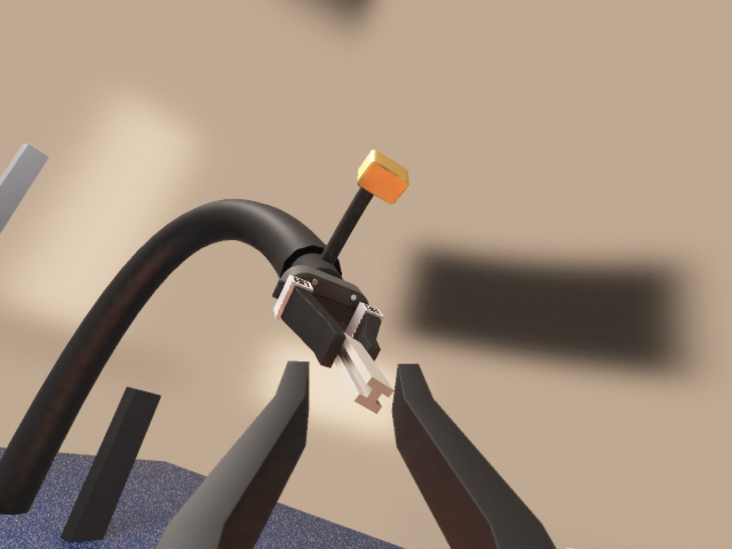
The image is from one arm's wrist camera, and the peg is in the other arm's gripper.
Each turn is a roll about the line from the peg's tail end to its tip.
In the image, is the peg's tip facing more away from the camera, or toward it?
Toward
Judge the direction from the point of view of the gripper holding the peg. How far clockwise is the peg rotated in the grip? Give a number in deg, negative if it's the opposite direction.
-12.1
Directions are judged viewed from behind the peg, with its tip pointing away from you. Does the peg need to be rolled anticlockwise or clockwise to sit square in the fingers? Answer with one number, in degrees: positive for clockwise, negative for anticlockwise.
12.1
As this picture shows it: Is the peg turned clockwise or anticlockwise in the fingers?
Clockwise
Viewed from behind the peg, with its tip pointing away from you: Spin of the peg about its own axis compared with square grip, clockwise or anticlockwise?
Anticlockwise
